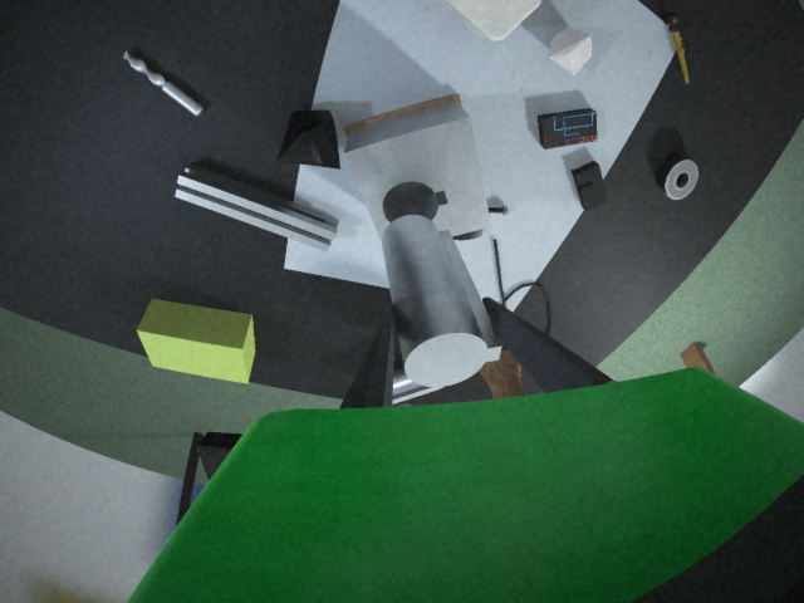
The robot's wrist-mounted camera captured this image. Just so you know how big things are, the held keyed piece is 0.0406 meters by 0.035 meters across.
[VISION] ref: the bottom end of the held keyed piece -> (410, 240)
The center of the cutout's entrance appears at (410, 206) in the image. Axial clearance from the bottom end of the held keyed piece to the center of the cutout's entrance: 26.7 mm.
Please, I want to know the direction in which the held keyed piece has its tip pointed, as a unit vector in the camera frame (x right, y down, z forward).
[-0.14, -0.66, 0.73]

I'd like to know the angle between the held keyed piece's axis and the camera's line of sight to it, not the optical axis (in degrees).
34

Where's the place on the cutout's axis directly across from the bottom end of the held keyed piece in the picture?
(414, 229)

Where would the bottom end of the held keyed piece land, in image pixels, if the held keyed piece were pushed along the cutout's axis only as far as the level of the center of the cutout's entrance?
(407, 216)

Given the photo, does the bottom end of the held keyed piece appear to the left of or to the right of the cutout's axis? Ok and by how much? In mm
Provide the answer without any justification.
2.8 mm left

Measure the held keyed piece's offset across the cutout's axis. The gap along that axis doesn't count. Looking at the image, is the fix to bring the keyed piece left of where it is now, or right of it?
The fix is to bring it right.

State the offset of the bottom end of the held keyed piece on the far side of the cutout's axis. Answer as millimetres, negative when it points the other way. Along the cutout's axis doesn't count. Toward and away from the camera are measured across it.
+7.5

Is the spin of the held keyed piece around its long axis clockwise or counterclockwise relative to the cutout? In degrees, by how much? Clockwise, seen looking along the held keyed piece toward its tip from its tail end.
14° clockwise

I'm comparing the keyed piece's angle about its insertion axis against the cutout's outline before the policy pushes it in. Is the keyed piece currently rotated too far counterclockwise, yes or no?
No.

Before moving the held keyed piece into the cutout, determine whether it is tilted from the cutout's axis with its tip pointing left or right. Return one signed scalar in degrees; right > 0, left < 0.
-5

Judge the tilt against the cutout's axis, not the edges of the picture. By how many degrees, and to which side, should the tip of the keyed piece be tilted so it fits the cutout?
5° to the right
